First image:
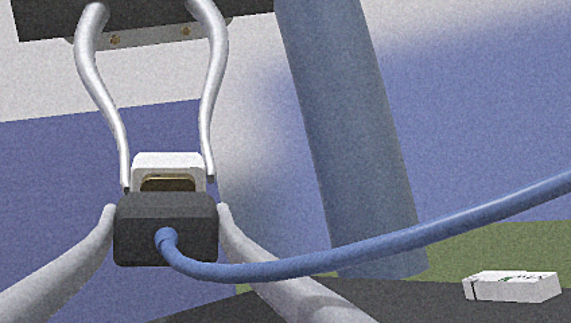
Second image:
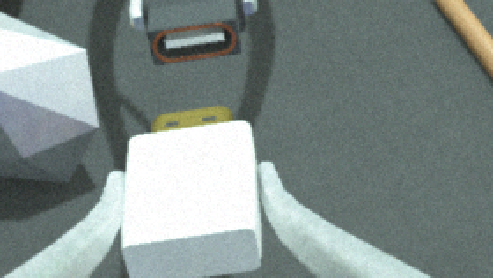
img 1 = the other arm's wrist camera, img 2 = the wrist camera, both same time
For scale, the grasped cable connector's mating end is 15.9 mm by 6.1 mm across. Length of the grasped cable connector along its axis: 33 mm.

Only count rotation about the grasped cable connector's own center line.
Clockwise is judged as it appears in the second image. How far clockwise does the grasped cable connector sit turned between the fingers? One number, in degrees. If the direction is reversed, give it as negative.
-8
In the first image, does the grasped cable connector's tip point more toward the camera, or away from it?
toward
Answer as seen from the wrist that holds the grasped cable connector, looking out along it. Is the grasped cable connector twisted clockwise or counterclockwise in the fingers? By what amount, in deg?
8° counterclockwise
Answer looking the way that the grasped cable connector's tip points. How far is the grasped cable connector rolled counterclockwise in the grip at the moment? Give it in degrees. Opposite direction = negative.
8
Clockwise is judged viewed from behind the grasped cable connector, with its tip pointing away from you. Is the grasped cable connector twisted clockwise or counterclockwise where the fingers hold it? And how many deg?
8° counterclockwise
